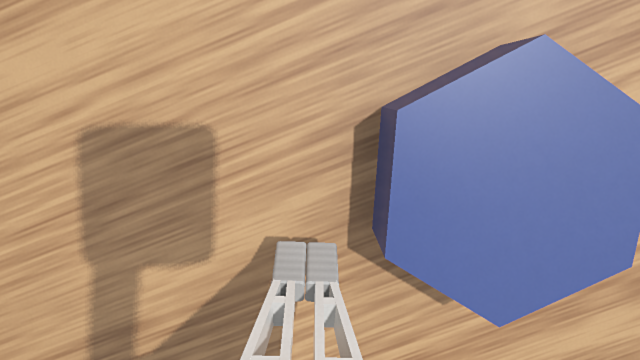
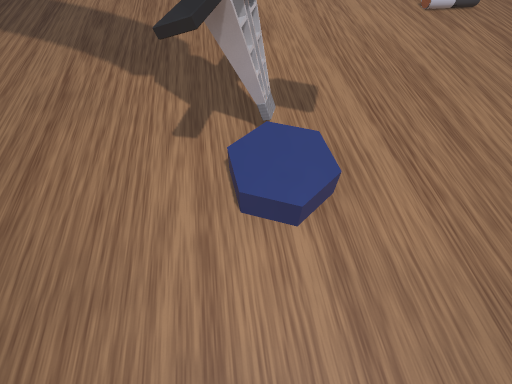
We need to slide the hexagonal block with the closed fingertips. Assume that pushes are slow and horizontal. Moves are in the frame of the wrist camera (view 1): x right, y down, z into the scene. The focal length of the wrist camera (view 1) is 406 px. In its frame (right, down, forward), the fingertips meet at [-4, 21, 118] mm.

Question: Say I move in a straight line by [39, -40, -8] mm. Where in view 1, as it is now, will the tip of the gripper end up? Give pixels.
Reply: [451, 106]

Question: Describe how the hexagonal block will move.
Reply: It slides, and turns clockwise by about 25° (seen from above).
